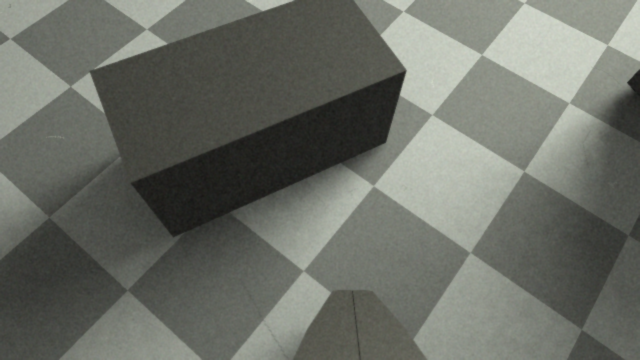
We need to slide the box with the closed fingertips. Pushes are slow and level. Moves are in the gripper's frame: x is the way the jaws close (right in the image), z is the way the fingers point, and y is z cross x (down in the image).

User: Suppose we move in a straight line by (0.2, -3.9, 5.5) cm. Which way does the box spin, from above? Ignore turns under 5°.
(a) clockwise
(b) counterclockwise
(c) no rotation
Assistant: b

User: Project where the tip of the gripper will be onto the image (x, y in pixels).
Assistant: (351, 82)

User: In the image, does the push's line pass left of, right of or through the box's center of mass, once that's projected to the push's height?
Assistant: Right of it
